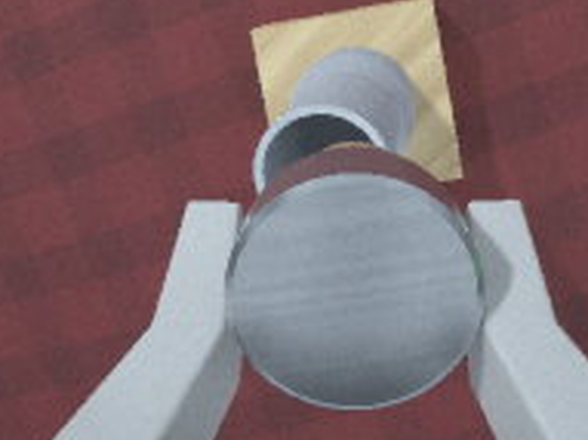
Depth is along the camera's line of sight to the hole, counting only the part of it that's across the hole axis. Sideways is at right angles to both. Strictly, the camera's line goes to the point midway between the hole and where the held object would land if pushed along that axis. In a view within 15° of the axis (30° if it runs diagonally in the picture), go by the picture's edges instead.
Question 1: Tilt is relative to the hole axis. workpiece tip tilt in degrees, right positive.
-5

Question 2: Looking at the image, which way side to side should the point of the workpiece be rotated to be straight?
Right

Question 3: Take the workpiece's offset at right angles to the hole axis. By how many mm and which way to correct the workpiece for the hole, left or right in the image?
7.0 mm left

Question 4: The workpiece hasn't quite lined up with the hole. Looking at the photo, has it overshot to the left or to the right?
It has overshot to the right.

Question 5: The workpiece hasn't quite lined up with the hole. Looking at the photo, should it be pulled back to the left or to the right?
It should be pulled back to the left.

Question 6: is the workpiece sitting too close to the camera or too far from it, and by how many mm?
too close to the camera, 3.2 mm

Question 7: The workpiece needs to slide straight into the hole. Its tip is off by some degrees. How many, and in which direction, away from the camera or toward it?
3 degrees, away from the camera.

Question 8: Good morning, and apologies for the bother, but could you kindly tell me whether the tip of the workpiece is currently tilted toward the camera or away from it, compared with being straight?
Away

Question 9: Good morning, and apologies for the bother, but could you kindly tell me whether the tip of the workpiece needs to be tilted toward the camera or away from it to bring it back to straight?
Toward
